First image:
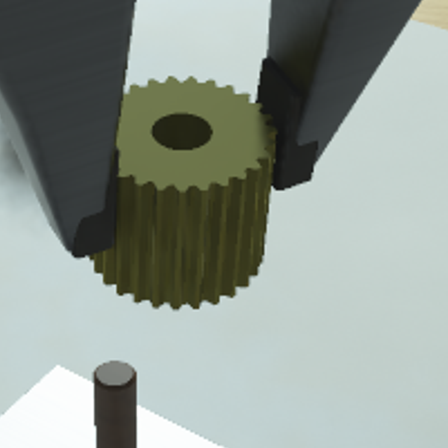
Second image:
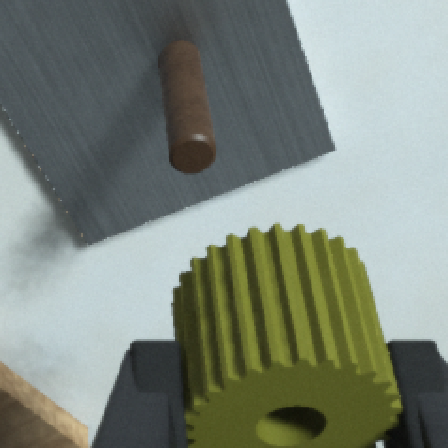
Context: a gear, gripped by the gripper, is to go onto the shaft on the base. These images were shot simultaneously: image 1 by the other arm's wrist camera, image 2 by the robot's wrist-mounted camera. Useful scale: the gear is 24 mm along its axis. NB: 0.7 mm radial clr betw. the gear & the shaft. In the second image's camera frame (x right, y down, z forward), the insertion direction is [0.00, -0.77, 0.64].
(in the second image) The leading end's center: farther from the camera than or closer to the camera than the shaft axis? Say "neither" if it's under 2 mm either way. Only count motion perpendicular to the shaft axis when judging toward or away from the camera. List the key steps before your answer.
The second image: leading end at (267, 295), shaft at (193, 156)
The first image: leading end at (175, 250), shaft at (114, 373)
Let g be the gap along the axis, d the offset away from the second image's camera, and s the offset to the right in the second image
s ≈ 7.7 mm
In the second image it looks 21.7 mm out along the axis: 0.58 g + 0.81 d - 0.03 s = 21.7
In the first image it looks 19.9 mm out along the axis: 0.73 g - 0.52 d + 0.45 s = 19.9
Solving: g = 27.7 mm, d = 7.3 mm
=> Farther
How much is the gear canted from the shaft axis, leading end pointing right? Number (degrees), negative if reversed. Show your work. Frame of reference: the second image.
Leading end at (267, 295)
20 mm back along its center line: (286, 403)
If it were straight, that would be at (288, 397)
The difference has a component of 2.2 px left
At about 7.58 px/mm, that's 2.2 / 7.58 = 0.3 mm
Its rear end leans asin(0.3 / 20) = 1° that way, so its leading end points right
=> 1
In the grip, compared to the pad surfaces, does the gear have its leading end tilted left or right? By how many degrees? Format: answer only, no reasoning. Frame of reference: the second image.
0°
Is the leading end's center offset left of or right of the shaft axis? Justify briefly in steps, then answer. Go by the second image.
Leading end at (267, 295), shaft at (193, 156)
Gap along the axis ≈ 27.6 mm
Pushed straight on, it lands at (245, 181)
Its miss has a component of 47.3 px right
Scale that way ≈ 6.17 px/mm
Offset = 47.3 / 6.17 = 7.7 mm
=> Right
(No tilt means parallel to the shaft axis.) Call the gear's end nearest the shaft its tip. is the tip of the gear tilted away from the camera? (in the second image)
no
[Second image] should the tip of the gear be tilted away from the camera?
yes
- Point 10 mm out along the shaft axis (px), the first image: (113, 330)
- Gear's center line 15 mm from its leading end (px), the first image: (179, 177)
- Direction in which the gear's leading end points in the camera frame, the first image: [0.04, 0.67, 0.74]
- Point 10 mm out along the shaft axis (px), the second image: (198, 194)
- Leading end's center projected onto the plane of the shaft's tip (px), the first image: (174, 372)
